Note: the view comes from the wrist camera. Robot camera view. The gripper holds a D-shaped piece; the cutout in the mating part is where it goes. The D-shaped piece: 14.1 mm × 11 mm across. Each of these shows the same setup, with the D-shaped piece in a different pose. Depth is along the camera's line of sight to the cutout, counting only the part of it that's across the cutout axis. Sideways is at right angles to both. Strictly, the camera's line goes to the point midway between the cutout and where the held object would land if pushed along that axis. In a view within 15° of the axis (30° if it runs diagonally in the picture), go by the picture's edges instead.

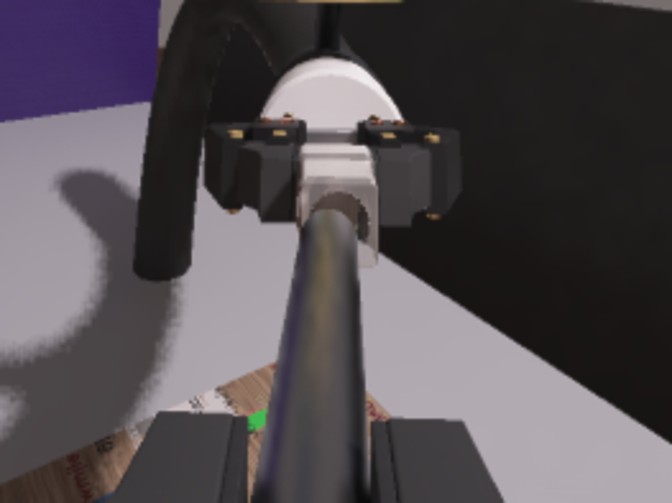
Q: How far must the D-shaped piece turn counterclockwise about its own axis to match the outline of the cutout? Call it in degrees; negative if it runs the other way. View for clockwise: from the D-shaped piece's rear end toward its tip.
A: -7

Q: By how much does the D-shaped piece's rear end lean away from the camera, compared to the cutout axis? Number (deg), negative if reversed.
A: 0

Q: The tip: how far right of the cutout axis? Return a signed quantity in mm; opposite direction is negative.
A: -2.9

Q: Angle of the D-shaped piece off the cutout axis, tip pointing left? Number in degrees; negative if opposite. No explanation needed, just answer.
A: -3
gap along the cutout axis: 10.0 mm

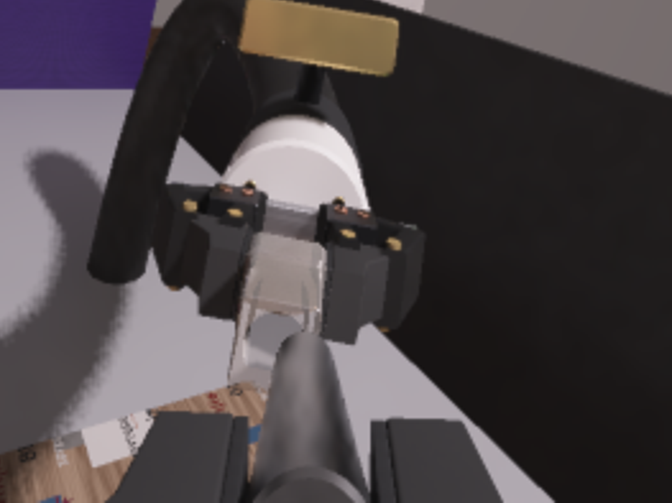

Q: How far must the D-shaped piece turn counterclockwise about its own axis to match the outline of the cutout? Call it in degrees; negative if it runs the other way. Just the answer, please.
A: -9

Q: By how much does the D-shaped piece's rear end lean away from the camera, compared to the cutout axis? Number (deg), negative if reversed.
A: -19

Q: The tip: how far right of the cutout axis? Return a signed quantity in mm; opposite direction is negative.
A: 7.3
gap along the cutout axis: 7.8 mm

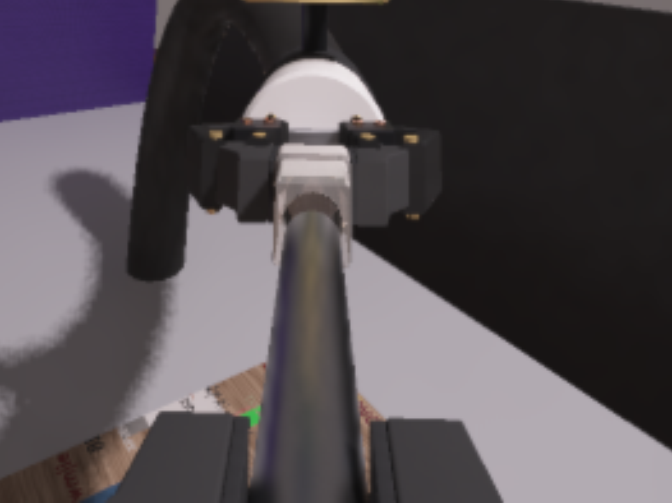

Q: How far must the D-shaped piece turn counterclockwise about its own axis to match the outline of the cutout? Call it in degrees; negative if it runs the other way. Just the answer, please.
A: 0

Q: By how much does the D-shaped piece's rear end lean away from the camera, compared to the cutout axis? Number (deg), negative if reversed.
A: 0

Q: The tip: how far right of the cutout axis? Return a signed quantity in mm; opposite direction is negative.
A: 0.0

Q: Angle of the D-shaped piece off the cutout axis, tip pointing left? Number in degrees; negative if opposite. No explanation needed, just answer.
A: 0
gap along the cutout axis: 11.1 mm

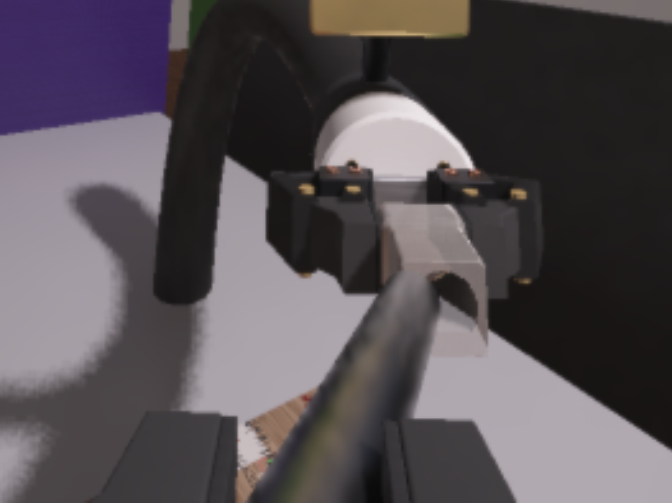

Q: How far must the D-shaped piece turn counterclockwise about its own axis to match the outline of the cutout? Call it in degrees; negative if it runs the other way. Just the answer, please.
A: 12

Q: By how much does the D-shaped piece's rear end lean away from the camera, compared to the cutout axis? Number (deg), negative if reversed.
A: -14

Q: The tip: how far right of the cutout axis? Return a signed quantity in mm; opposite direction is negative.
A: -7.1

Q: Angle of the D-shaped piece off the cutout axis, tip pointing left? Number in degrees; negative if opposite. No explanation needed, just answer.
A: -11
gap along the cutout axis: 2.1 mm

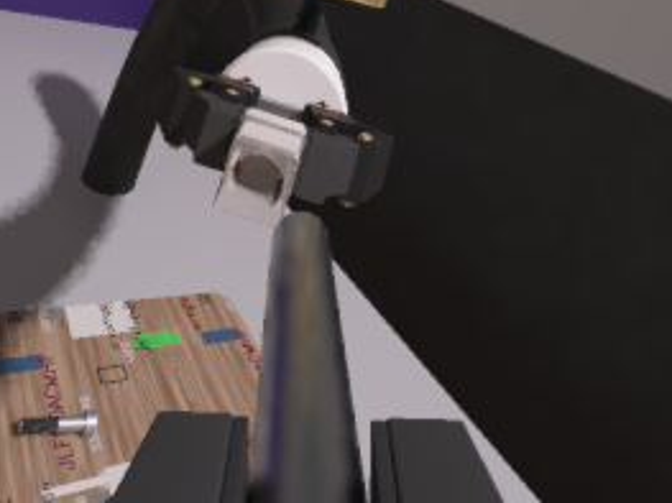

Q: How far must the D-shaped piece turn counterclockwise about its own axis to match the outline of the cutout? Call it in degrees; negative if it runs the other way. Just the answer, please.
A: -19

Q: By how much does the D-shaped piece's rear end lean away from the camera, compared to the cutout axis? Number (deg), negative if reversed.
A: -2

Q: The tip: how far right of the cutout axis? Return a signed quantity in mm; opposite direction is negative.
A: 14.7

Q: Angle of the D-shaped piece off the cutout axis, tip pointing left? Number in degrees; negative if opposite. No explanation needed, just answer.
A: 2
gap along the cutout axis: 28.9 mm

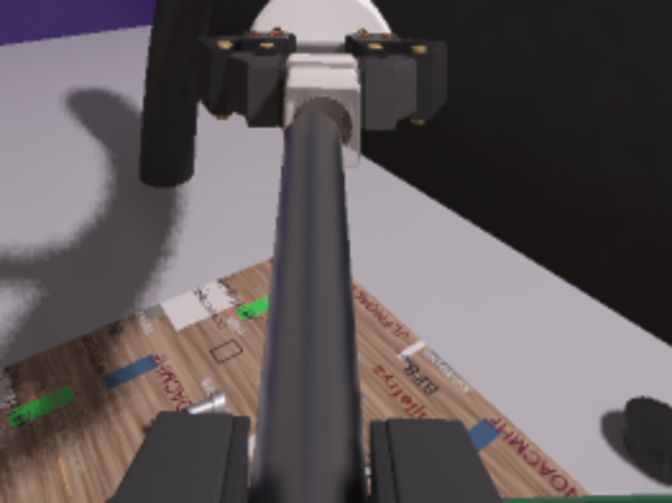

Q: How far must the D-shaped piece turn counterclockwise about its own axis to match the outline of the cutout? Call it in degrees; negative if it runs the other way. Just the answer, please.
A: 21

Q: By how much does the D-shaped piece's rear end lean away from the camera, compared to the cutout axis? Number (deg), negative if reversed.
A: 12

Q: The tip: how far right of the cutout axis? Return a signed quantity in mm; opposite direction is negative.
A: -2.3

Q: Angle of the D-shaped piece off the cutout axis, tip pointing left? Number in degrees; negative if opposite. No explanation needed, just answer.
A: 0
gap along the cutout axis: 11.7 mm

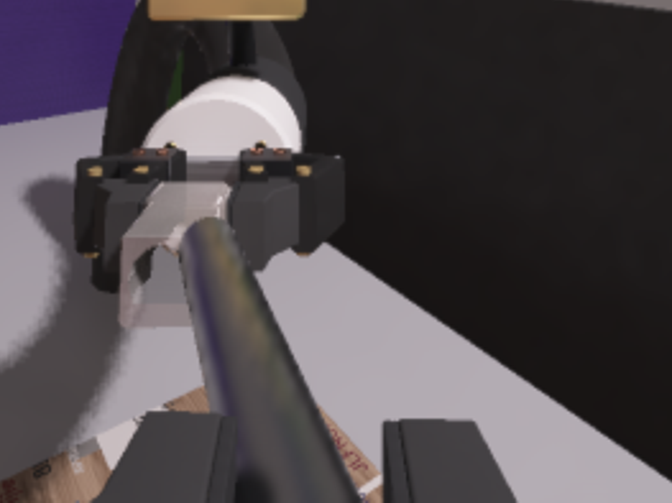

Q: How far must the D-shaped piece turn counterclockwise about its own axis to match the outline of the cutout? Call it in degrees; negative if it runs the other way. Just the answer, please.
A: -18

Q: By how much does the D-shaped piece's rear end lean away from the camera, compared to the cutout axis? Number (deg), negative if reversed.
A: -9

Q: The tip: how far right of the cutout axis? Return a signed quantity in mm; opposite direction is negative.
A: 6.4

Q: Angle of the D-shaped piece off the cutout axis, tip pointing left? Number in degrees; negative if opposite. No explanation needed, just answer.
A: 15
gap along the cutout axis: 2.0 mm

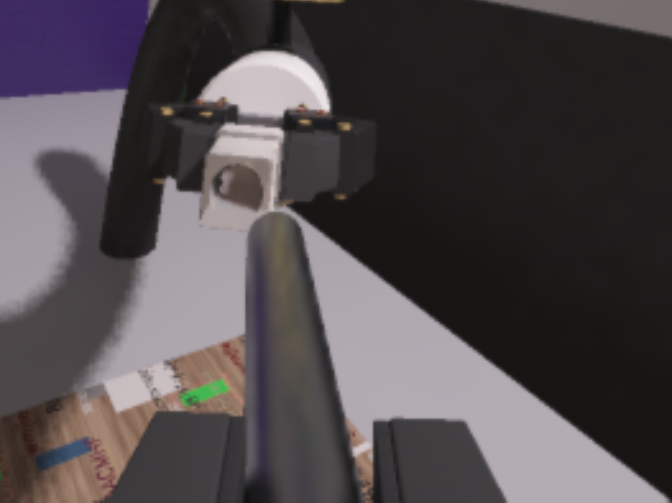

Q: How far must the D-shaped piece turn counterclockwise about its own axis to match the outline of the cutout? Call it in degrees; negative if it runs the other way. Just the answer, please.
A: -23

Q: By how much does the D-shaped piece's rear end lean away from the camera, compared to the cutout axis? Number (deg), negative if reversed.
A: -2

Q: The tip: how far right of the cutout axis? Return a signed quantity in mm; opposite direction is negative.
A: 13.6

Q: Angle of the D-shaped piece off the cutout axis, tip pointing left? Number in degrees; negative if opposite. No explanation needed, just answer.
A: 6
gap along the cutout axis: 30.0 mm
